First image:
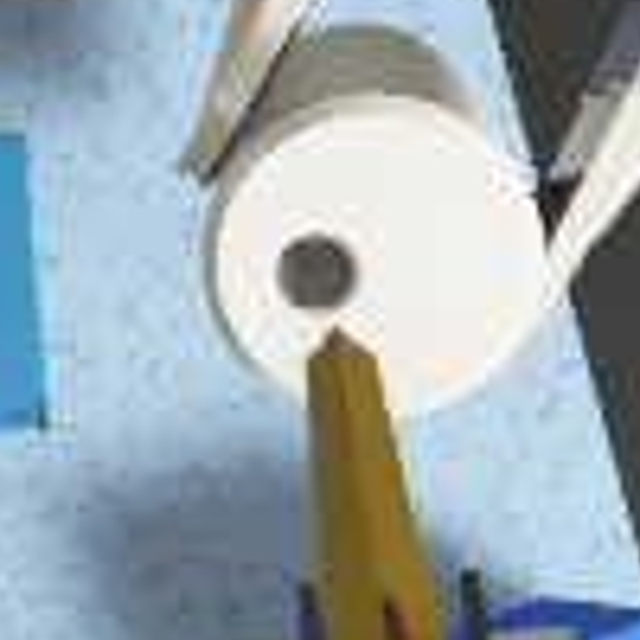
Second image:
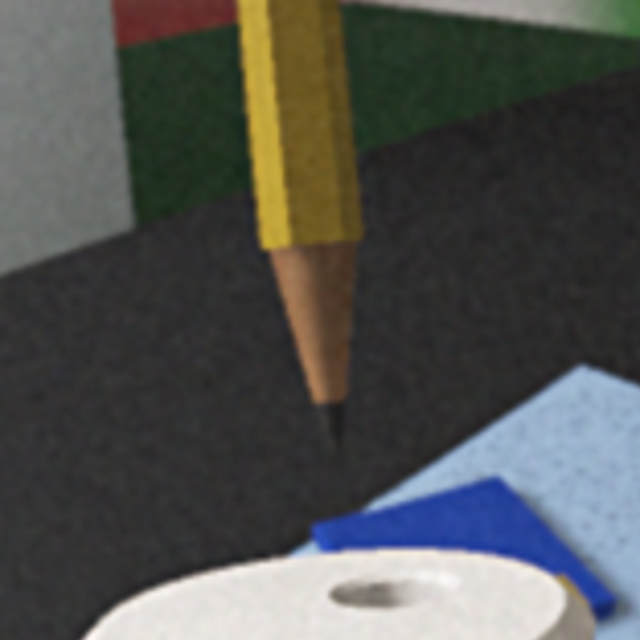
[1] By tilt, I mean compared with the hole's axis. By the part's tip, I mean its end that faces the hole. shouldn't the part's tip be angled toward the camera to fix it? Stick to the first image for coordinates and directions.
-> yes
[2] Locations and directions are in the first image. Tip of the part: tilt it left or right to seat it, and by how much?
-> Right by 2°
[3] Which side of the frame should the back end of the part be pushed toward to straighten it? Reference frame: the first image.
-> Left
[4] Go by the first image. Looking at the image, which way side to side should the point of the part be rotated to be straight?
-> Right
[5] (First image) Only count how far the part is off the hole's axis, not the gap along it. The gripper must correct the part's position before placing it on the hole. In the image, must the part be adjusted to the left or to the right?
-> To the left
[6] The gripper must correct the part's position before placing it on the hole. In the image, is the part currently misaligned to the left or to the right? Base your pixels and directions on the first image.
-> To the right
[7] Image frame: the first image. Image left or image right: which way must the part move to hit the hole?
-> Image left
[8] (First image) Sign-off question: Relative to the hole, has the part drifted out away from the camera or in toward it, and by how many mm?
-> Out away from the camera, 3 mm
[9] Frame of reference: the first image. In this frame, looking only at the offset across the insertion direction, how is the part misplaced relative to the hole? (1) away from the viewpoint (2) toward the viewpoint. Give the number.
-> 1
